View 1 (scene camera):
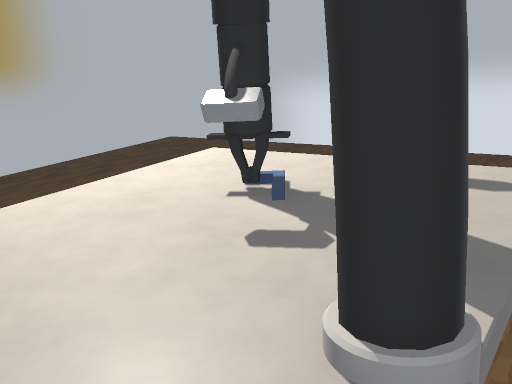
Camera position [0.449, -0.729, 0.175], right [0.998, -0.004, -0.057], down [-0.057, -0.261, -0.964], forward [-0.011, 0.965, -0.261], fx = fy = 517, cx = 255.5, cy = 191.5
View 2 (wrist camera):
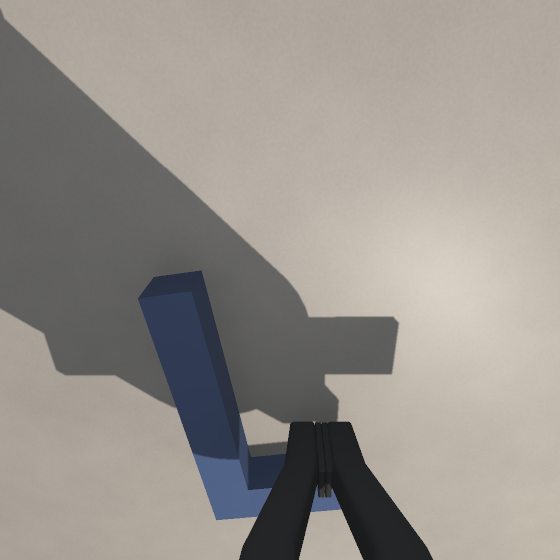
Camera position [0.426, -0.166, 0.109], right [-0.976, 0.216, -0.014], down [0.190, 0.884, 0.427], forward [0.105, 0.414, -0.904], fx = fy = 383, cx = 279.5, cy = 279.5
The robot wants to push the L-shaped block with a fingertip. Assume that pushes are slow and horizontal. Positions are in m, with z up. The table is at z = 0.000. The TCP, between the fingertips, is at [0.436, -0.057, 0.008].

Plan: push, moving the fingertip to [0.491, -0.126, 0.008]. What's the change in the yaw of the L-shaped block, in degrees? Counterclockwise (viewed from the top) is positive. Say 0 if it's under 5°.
26

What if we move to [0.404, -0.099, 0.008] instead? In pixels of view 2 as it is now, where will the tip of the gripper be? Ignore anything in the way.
[401, 318]
